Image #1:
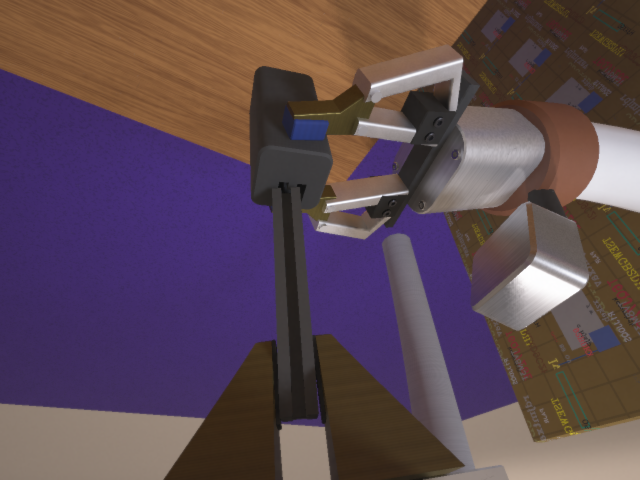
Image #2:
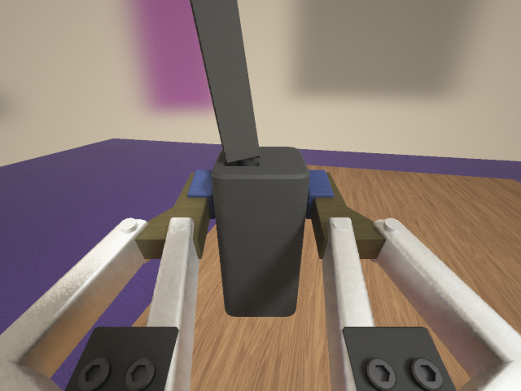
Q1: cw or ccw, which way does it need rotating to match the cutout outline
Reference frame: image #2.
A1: cw
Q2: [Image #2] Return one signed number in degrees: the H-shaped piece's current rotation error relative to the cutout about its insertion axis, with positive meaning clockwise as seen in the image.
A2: -14
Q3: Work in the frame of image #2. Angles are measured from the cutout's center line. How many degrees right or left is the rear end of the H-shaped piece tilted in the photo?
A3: 8° left.
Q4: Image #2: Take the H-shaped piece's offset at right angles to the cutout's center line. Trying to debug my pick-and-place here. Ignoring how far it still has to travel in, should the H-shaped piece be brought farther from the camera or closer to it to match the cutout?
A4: Closer
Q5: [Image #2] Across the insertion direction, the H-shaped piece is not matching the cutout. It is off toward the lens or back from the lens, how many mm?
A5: Back from the lens, 2 mm.
